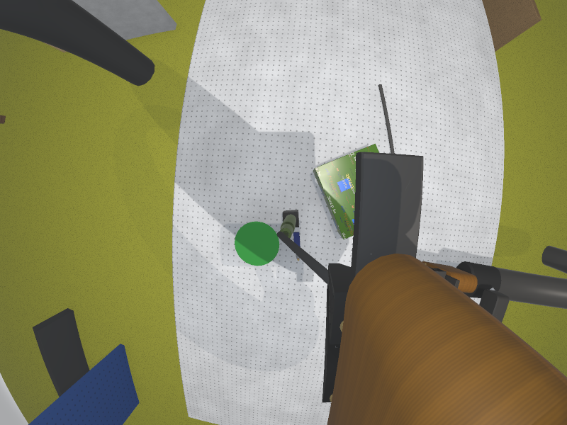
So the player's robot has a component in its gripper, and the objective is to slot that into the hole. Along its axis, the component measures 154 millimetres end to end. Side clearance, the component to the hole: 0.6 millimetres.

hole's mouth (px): (285, 234)
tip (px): (279, 234)
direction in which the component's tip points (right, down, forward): [-0.22, -0.11, 0.97]
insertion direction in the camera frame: [0.07, -0.09, 0.99]
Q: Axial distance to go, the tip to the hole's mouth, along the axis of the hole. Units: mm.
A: Unclear when looking along the axis: probably 0 to 15 mm. A side view would help.
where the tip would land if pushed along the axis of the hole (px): (280, 234)
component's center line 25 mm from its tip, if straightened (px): (277, 238)
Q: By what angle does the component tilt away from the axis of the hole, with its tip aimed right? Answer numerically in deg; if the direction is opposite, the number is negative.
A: -17
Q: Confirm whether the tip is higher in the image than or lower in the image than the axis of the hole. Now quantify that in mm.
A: higher, 0.2 mm
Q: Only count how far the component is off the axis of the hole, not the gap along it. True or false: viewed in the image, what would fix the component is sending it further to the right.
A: True
